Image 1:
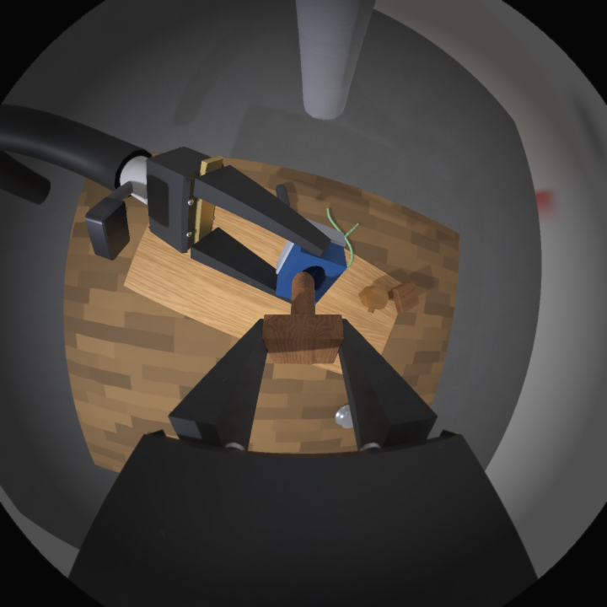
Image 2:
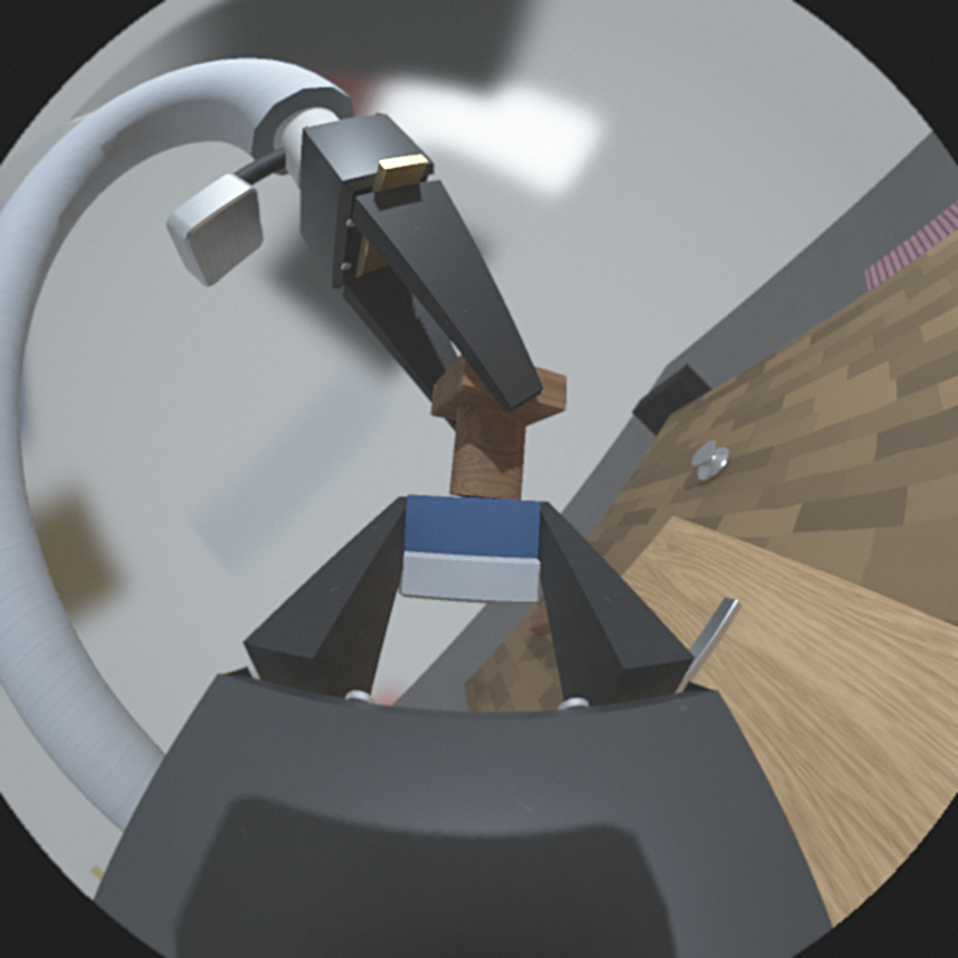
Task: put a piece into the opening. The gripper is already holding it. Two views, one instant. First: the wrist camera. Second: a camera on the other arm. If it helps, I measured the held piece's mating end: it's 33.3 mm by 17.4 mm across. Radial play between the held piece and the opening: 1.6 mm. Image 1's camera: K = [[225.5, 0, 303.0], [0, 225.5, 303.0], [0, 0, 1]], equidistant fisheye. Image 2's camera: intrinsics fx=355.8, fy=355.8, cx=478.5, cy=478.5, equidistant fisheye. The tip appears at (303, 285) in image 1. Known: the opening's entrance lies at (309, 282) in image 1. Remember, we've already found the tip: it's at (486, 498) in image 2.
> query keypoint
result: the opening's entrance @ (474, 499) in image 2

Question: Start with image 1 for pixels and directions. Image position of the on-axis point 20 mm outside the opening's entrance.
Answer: (309, 303)
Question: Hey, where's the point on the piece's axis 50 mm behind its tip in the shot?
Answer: (302, 346)
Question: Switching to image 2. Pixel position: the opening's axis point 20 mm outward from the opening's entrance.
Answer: (477, 454)
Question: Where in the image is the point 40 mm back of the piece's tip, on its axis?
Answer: (493, 409)
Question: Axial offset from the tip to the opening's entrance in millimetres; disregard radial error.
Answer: 0.8 mm
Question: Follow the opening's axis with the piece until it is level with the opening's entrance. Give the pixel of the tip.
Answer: (486, 500)
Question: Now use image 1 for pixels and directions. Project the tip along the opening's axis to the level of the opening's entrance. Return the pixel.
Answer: (303, 284)
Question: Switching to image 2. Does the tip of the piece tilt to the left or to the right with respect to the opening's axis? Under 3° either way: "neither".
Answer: neither
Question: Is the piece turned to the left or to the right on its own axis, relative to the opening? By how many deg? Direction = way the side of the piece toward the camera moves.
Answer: right, 24°
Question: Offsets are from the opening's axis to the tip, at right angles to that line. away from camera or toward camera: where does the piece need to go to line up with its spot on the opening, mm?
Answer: away from camera, 2.8 mm
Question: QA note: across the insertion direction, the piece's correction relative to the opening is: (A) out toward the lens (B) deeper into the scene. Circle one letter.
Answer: B
